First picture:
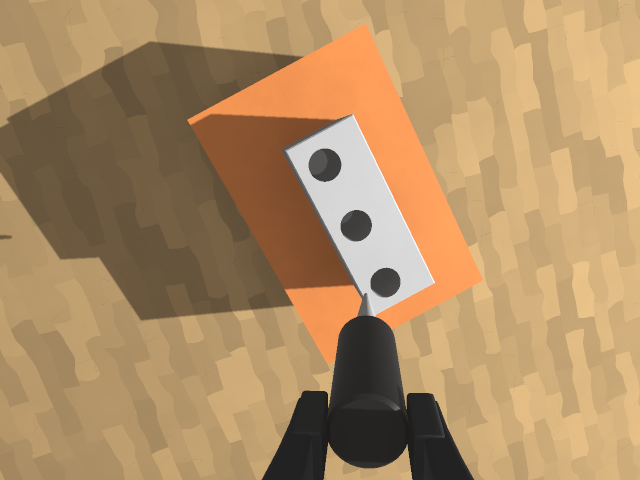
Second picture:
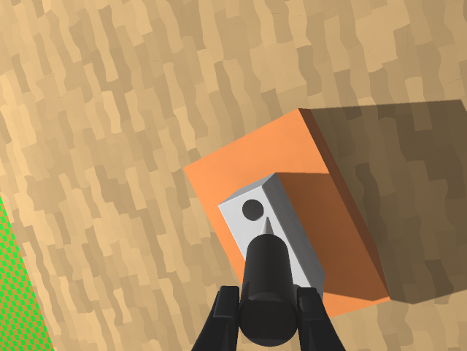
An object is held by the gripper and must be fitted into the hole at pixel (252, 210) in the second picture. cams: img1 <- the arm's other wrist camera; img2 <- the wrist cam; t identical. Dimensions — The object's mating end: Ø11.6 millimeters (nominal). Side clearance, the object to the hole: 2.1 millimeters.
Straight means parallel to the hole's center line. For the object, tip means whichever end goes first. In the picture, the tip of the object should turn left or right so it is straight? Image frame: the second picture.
right

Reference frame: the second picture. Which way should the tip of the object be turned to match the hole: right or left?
Right

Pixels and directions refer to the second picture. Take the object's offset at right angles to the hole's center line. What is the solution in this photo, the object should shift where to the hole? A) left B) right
A

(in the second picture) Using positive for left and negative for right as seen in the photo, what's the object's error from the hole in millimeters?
-13.6 mm
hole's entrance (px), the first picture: x=385, y=282
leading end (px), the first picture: x=366, y=295
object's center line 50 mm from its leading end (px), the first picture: x=366, y=337
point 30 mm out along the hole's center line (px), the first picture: x=401, y=302
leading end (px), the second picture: x=267, y=218
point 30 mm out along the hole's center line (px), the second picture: x=241, y=223
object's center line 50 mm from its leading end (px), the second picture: x=267, y=249
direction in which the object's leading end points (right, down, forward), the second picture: [0.09, -0.19, 0.98]
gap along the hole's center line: 17.5 mm
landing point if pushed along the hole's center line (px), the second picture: x=272, y=211
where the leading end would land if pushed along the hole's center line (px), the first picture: x=359, y=284
